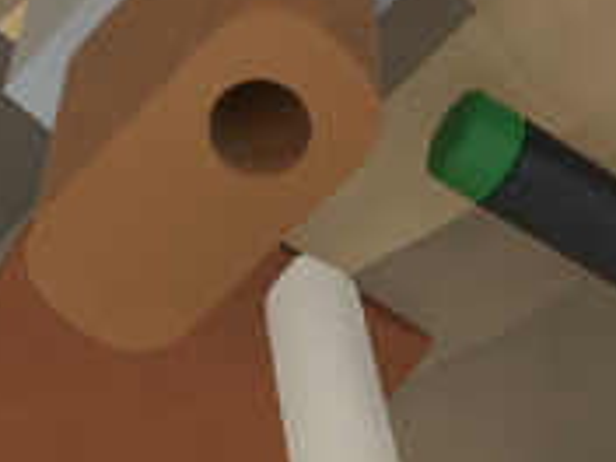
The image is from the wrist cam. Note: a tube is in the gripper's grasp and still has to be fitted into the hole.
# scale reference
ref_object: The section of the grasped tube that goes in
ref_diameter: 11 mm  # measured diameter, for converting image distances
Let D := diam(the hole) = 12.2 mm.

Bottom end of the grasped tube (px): [304, 264]
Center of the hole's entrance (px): [259, 129]
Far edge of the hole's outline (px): [258, 177]
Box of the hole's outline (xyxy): [208, 79, 311, 177]
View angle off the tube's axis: 29°
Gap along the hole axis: 7.0 mm
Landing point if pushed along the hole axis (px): [304, 236]
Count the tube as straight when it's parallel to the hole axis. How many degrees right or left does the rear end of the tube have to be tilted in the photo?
6° left.
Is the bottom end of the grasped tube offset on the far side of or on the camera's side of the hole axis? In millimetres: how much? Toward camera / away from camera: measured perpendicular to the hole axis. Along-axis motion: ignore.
Far side, 13.5 mm
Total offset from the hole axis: 14.7 mm
